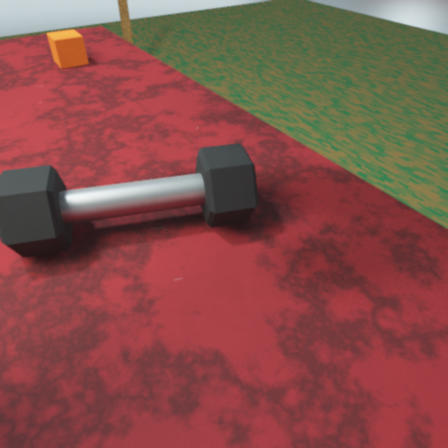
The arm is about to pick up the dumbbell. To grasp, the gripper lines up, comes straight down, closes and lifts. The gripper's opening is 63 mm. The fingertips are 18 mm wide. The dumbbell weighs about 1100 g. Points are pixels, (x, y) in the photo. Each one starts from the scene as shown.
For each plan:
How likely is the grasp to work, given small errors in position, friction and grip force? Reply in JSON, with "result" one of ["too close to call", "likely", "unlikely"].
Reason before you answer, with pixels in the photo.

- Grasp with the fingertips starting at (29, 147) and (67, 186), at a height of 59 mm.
Way in: clear.
Between the pads: nothing. They close 6 mm short of it.
Answer: {"result": "unlikely"}

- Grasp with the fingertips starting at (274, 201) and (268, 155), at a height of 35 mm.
Way in: clear.
Between the pads: nothing. They close 3 mm to the side of it.
Answer: {"result": "unlikely"}
